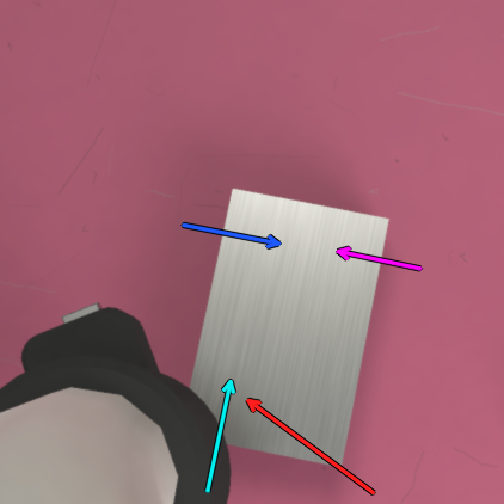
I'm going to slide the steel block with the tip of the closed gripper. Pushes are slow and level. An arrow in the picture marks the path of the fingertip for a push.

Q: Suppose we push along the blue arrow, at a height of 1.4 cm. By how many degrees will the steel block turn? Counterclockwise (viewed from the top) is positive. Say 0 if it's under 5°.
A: -23
